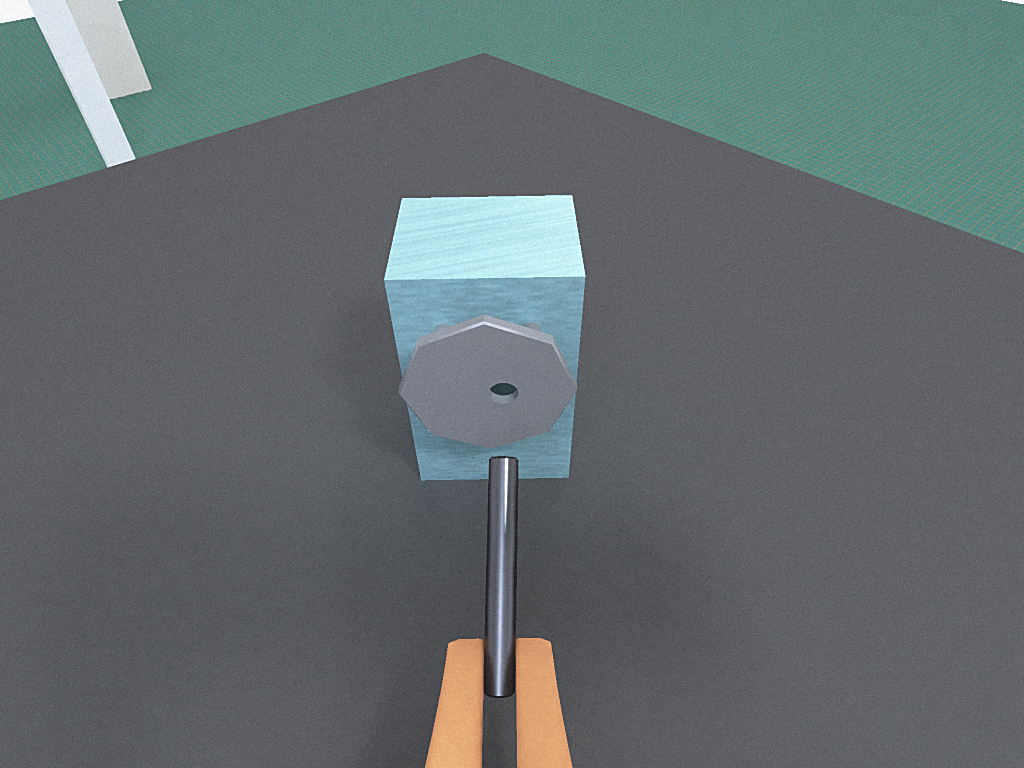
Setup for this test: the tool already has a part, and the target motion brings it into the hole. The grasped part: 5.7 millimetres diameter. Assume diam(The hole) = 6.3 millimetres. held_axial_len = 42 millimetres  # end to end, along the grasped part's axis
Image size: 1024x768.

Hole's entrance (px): (503, 393)
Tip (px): (503, 457)
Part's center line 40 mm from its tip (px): (499, 680)
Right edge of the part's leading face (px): (516, 457)
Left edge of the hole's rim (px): (488, 393)
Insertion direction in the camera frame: [-0.01, -0.70, 0.71]
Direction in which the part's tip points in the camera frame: [0.02, -0.98, 0.21]
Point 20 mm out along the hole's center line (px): (504, 468)
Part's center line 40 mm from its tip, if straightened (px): (505, 669)
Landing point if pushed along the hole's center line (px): (503, 394)
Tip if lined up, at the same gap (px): (503, 456)
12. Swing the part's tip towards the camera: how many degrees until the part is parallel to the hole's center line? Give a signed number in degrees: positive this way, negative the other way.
-33.4
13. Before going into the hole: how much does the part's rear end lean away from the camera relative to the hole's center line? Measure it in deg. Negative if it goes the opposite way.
33.4
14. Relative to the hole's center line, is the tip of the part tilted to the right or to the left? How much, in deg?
Right, 1.5°
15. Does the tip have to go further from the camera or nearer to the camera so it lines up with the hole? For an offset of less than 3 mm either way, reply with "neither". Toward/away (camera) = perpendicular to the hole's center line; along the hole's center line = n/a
neither
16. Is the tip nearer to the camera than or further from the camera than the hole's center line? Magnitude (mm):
Further, 0.2 mm
